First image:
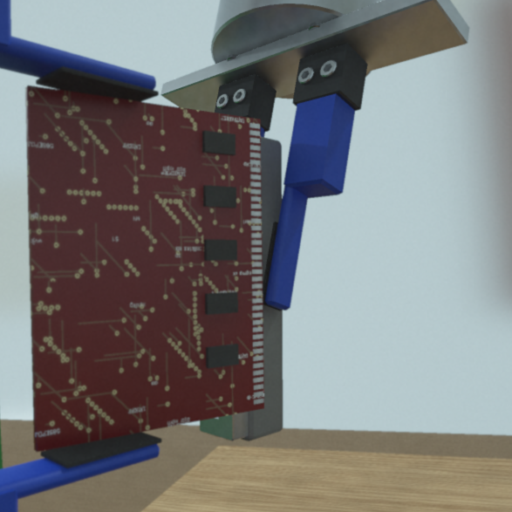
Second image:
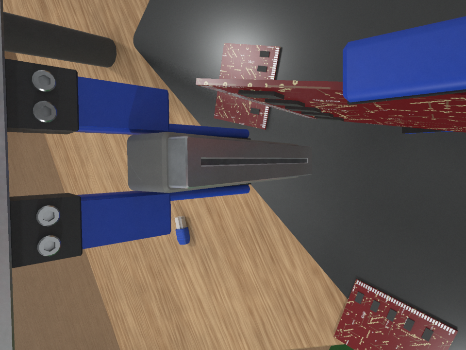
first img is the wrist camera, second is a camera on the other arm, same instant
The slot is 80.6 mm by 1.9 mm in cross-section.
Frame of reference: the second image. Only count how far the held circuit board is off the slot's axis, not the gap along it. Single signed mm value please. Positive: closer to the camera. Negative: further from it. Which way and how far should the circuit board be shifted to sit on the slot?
-5.1

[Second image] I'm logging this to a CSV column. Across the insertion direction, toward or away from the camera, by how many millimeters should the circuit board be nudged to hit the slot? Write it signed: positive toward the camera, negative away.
-5.1

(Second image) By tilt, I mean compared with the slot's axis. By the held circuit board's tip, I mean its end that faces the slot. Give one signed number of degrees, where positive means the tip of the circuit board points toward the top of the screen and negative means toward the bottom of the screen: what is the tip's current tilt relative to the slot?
9.9

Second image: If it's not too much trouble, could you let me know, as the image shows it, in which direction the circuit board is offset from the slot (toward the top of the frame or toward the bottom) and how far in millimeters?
Toward the top of the frame, 21.2 mm

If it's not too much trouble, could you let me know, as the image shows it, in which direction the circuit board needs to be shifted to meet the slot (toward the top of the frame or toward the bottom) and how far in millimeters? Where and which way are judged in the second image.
Toward the bottom of the frame, 21.2 mm
